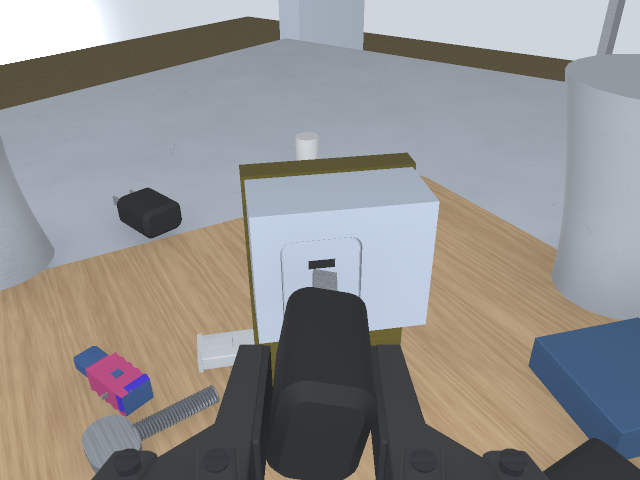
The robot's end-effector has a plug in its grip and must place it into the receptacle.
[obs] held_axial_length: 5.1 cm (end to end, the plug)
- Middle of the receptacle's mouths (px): (322, 282)
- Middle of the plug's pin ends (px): (320, 291)
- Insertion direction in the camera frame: [-0.17, -0.50, 0.85]
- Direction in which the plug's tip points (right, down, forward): [0.00, -0.50, 0.86]
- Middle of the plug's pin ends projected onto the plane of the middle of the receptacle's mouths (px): (316, 279)
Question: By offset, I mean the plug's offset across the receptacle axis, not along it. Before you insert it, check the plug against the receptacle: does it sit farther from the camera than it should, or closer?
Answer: Closer
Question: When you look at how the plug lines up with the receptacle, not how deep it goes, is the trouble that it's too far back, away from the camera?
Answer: No
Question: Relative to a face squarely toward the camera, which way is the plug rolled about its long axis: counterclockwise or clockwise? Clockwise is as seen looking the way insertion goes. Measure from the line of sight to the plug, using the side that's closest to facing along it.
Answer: Clockwise
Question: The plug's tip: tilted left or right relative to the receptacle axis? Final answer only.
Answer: Right
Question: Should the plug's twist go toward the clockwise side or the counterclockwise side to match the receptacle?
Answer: counterclockwise
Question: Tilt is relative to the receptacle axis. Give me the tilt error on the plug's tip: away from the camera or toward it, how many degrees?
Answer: Away from the camera, 2.6°
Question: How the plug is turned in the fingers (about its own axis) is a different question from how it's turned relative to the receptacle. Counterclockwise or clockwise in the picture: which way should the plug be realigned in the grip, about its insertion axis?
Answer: counterclockwise
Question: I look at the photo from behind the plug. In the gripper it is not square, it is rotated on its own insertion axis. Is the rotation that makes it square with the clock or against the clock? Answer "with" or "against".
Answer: against
